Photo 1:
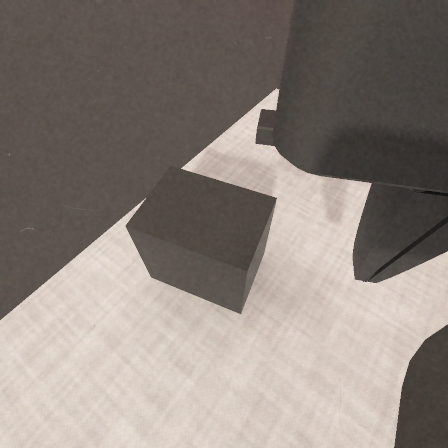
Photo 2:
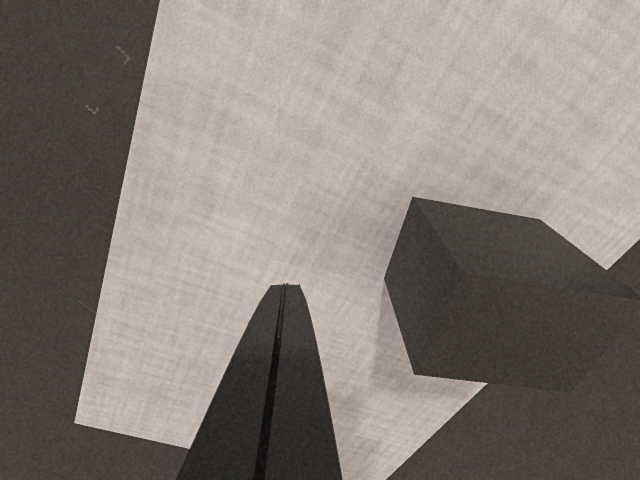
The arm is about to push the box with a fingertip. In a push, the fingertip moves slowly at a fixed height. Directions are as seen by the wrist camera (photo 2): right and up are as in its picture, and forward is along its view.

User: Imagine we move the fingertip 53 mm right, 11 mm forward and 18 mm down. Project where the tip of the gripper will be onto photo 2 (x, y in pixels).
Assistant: (430, 338)

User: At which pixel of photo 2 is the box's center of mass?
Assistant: (485, 287)

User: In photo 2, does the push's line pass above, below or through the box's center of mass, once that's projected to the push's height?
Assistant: Below it

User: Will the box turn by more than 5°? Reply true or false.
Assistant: true

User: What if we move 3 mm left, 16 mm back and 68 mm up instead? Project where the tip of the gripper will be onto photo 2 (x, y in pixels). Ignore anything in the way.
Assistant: (272, 79)

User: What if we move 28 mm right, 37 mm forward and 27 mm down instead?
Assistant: (357, 342)

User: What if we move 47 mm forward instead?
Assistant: (296, 280)

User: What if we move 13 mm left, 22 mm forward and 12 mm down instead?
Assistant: (259, 317)

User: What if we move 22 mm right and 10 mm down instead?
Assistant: (351, 325)

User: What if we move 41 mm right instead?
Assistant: (405, 297)

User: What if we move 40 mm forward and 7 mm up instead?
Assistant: (295, 266)
